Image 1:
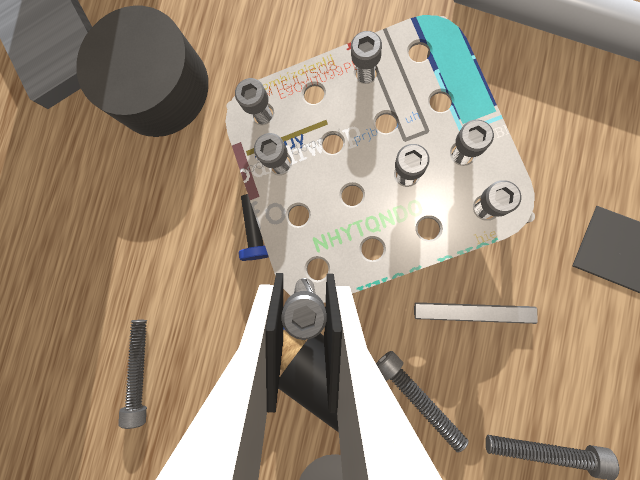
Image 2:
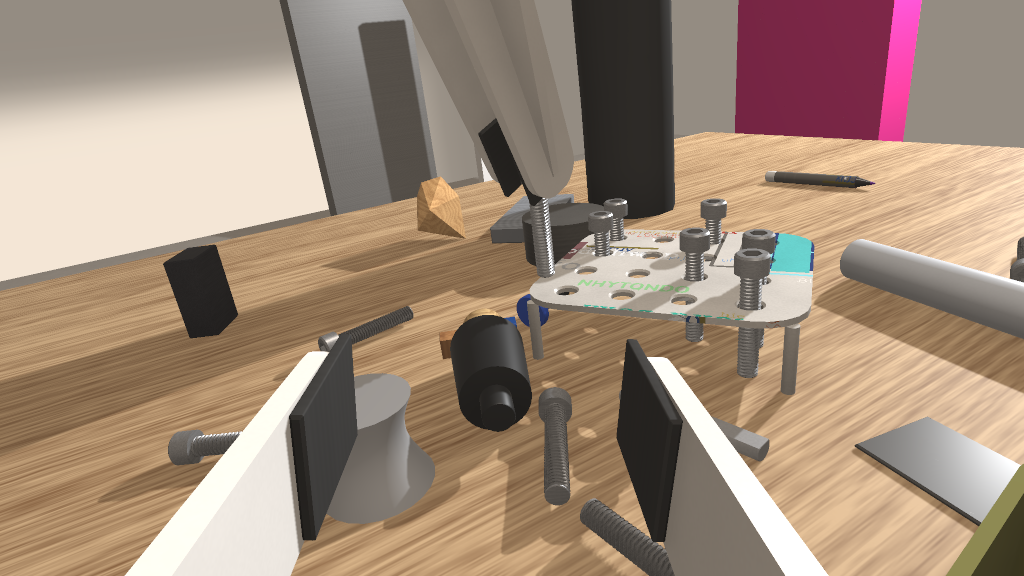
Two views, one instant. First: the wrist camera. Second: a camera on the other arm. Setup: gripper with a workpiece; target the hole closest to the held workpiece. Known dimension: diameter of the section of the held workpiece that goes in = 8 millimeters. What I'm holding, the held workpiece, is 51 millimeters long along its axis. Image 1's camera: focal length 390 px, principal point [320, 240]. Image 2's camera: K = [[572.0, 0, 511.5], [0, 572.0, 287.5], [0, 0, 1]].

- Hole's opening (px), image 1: [317, 269]
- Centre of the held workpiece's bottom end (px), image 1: [304, 287]
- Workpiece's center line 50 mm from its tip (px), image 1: [304, 317]
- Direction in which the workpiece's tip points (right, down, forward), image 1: [-0.04, -0.04, 1.00]
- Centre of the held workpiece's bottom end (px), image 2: [546, 273]
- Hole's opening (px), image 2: [566, 290]
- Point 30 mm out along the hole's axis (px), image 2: [560, 224]
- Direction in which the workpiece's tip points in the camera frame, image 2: [0.12, 0.82, 0.56]
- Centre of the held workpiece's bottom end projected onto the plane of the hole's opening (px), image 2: [548, 294]
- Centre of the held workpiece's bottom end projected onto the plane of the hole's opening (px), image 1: [308, 287]
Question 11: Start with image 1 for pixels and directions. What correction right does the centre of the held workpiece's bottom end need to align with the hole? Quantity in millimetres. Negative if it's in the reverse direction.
3.8
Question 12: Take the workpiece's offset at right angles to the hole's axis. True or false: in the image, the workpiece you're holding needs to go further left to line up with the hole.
False
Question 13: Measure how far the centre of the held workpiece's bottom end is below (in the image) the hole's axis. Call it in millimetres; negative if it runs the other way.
7.7
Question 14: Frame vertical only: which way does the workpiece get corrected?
Toward the top
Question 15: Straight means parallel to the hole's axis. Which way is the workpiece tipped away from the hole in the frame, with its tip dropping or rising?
rising
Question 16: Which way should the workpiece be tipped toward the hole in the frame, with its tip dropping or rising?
dropping
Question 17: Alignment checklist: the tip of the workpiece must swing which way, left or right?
right
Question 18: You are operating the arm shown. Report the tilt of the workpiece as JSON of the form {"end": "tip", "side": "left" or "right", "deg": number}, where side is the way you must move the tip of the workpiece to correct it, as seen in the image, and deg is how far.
{"end": "tip", "side": "right", "deg": 8.5}
